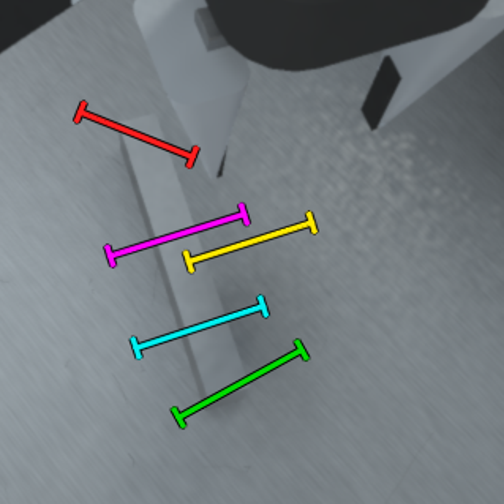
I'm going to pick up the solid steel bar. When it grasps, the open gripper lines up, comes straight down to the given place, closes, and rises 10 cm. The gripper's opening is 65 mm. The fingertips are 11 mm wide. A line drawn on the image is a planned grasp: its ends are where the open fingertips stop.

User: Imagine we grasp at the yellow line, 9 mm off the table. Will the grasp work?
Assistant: No.
